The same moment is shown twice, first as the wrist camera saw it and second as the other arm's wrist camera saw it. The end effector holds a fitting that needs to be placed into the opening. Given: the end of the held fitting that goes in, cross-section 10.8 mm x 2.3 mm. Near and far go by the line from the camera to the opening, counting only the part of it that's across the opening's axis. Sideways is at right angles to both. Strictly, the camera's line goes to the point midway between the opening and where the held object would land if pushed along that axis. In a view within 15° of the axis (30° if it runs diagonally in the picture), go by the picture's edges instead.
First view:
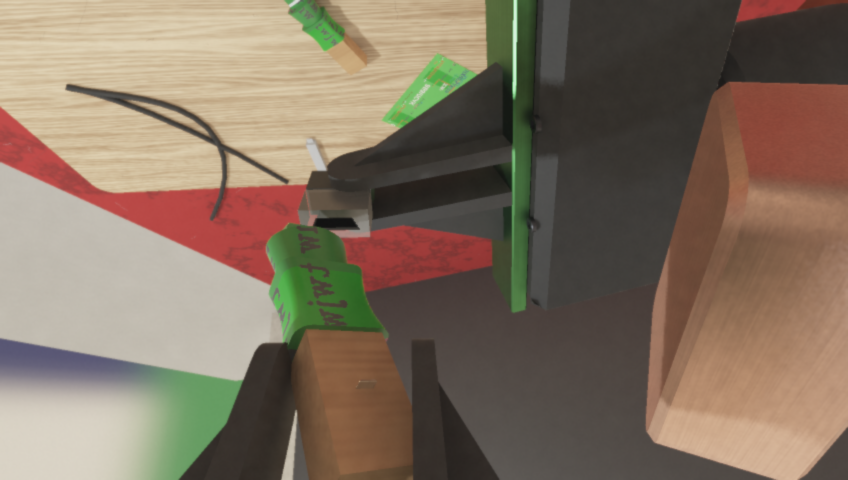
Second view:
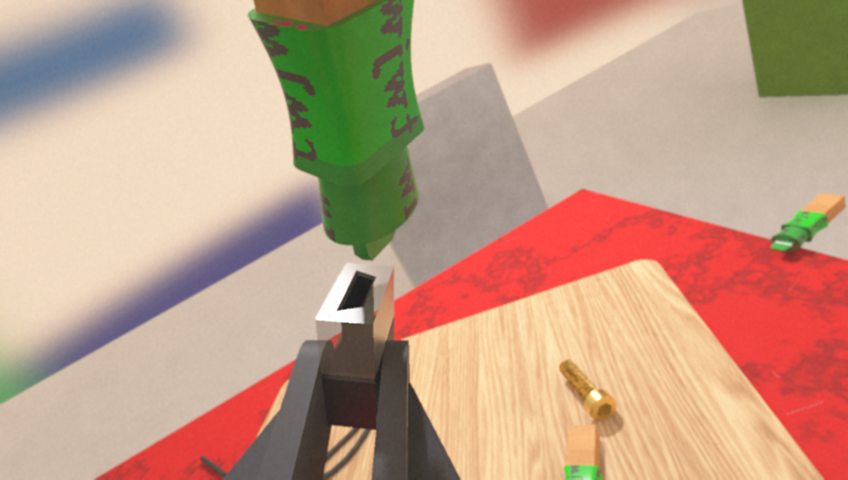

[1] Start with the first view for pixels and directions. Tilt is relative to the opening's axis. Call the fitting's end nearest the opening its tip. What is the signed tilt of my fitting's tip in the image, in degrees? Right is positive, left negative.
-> -19°
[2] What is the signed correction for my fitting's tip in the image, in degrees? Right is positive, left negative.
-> 19°
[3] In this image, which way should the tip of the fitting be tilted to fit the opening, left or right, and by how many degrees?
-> Right, 19 degrees
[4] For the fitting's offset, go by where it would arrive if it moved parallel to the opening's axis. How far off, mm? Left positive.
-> 8.5 mm
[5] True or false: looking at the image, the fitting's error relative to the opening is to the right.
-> False
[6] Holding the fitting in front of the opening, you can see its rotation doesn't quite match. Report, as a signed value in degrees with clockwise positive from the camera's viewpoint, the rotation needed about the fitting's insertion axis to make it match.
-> -26 degrees
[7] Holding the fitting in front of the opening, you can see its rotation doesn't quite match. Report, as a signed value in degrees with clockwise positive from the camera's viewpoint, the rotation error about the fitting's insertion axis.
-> +26 degrees
